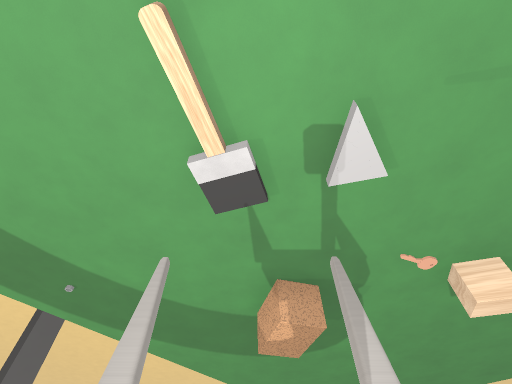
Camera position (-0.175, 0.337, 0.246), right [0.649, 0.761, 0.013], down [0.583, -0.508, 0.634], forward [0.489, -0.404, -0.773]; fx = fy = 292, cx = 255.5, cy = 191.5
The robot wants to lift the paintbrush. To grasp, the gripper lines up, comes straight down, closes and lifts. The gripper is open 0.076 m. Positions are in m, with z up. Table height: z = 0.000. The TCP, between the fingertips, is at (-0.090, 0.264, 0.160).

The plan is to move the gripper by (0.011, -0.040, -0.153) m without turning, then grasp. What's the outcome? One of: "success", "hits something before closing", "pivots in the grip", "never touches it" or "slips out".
success

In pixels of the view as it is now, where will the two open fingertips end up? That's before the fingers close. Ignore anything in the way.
(186, 152) and (266, 152)
